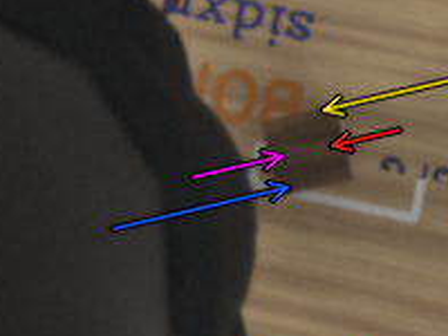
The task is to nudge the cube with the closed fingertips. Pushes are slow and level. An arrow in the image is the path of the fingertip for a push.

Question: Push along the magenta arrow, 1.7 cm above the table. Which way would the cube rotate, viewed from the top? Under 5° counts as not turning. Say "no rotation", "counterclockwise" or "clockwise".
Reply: no rotation
